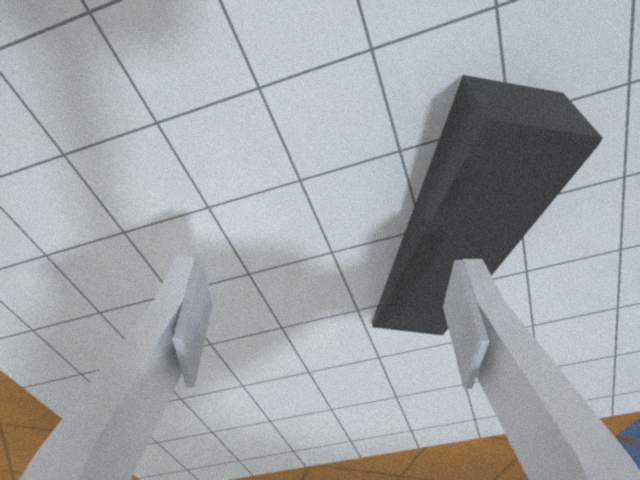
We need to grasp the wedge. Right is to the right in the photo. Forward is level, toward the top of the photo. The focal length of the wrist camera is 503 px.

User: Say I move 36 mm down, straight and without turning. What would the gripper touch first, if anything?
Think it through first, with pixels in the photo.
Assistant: Path of the gripper's tip: (328, 282) to (327, 208)
Height above the table: 37 mm to 0 mm
After 17 mm, a finger hits the wedge at (467, 220).
Answer: The wedge

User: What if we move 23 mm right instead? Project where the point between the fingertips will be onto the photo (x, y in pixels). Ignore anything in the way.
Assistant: (406, 282)

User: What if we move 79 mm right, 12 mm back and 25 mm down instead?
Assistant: (556, 254)

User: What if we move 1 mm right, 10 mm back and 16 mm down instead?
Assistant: (329, 270)

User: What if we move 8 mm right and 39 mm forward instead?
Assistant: (364, 168)
